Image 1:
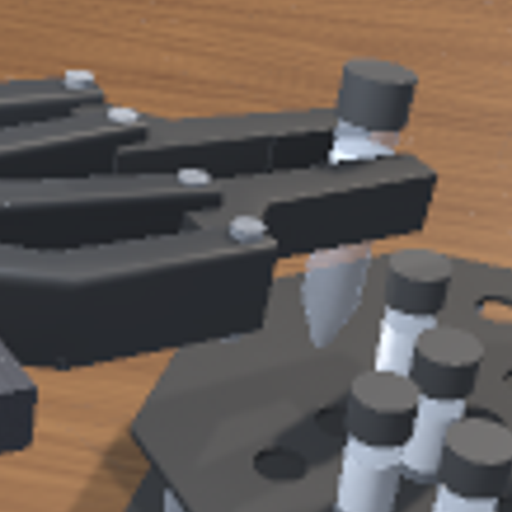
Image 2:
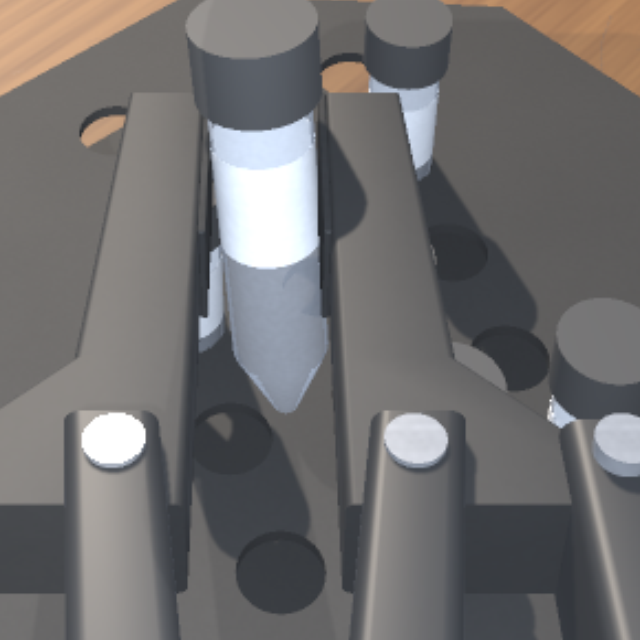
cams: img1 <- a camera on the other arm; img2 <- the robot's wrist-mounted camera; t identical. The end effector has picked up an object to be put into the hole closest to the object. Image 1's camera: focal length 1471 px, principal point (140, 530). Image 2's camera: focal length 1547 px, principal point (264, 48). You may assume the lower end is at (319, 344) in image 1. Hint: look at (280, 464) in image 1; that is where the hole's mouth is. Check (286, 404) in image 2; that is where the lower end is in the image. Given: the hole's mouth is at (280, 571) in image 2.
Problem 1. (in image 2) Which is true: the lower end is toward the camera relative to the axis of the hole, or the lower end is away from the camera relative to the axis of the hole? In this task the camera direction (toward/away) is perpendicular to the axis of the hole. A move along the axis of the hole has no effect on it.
away
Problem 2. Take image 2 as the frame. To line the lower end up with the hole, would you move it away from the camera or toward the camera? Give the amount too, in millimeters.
toward, 4.7 mm
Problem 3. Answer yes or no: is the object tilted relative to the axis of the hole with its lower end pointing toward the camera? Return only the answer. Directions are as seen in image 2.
yes
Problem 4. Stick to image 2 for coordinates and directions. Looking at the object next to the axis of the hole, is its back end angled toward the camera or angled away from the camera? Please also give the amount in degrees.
away, 8°
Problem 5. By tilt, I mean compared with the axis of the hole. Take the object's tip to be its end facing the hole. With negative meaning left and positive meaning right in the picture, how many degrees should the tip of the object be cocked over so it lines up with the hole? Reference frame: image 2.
-4°
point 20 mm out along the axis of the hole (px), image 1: (292, 378)
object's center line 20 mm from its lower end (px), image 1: (343, 239)
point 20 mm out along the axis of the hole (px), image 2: (282, 474)
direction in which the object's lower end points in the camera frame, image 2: [0.07, 0.83, 0.55]
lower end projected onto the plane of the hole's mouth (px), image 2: (284, 535)
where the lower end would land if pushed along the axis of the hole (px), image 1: (302, 459)
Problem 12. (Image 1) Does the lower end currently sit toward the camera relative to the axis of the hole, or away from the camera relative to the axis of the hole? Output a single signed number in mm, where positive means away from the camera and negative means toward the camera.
+2.6
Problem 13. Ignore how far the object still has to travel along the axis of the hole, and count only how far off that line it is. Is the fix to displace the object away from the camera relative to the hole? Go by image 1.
No
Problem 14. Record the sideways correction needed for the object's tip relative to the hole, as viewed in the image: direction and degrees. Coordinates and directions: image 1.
Right, 4°
